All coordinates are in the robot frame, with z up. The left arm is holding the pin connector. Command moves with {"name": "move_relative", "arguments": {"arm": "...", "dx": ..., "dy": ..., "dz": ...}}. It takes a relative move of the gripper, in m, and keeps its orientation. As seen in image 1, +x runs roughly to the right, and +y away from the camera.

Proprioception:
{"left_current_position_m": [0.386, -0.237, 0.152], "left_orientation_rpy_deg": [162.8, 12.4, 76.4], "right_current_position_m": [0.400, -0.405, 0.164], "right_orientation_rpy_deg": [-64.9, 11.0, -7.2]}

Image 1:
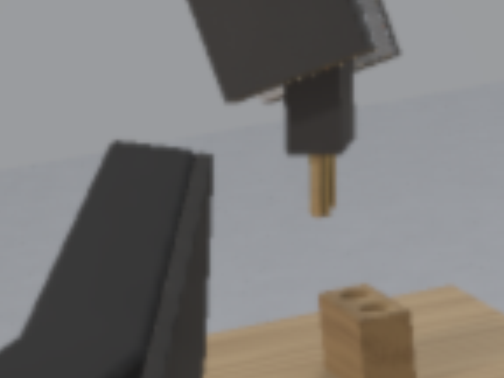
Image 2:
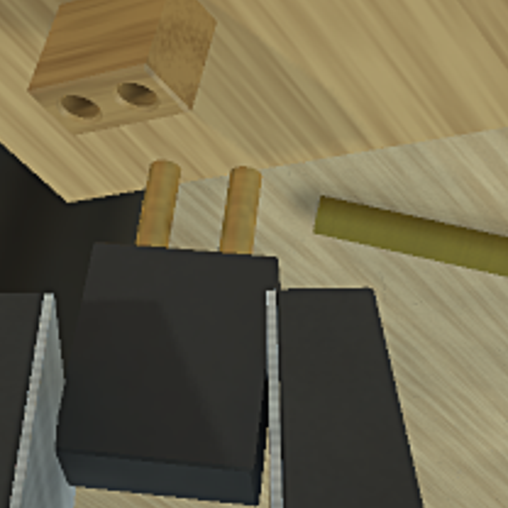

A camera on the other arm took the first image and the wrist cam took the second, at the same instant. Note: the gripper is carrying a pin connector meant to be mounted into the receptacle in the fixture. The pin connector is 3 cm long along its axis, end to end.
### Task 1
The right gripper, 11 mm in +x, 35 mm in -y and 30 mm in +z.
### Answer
{"name": "move_relative", "arguments": {"arm": "right", "dx": 0.011, "dy": -0.035, "dz": 0.030}}
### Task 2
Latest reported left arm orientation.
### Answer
[162.8, 12.4, 76.4]
